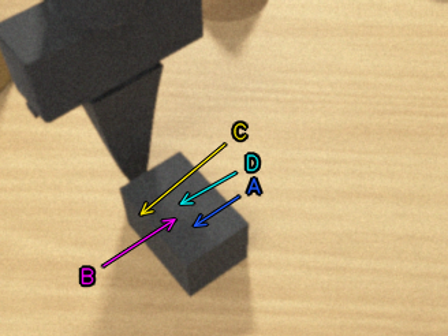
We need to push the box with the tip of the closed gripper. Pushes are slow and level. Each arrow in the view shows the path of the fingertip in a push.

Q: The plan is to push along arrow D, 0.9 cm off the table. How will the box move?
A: It slides, and turns counterclockwise by about 30° (seen from above).
